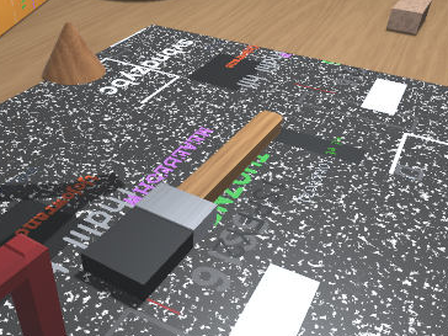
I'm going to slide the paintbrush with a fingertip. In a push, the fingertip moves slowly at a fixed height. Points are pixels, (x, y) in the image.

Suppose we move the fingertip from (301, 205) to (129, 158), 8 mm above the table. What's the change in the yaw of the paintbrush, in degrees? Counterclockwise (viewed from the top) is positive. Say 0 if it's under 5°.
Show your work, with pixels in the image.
In the image, it goes mostly left.
The center of mass is at (195, 194).
The push's line passes above the center of mass.
Pushing left, above the center of mass, turns it counterclockwise.
Answer: 48
